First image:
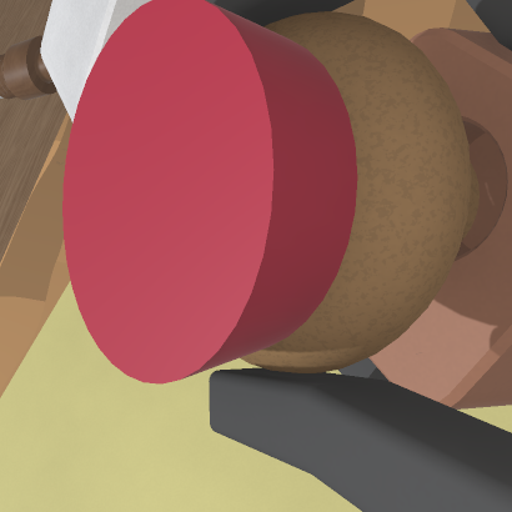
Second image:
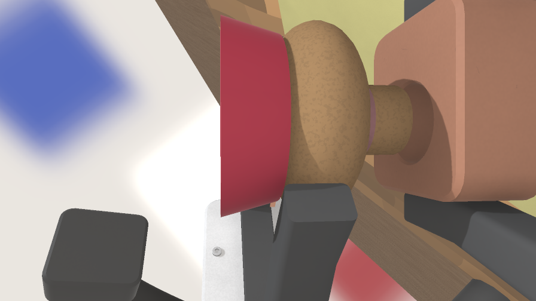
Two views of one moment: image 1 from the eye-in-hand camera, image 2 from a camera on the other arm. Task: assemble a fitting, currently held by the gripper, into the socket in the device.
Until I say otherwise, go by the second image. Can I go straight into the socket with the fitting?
Not yet. Move the fitting 2 mm towards the camera. Then guide it straight in.
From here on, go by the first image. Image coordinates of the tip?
[422, 201]
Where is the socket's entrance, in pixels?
[433, 190]
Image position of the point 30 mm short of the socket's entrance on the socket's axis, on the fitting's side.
[272, 186]
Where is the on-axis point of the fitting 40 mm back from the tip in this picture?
[197, 196]
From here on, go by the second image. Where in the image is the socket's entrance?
[408, 123]
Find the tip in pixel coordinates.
[395, 120]
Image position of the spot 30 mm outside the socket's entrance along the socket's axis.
[302, 121]
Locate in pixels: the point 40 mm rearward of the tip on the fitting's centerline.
[253, 118]
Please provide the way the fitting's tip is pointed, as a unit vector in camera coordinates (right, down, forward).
[0.99, 0.00, 0.14]
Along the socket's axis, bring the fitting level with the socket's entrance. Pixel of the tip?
[405, 120]
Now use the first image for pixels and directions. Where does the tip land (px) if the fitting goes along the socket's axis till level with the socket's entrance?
[437, 201]
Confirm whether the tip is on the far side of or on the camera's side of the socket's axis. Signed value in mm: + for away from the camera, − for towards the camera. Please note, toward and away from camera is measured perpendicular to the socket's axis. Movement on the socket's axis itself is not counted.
-1
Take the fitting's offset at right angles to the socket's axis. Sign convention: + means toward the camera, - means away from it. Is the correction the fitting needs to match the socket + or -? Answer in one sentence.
The correction is -.
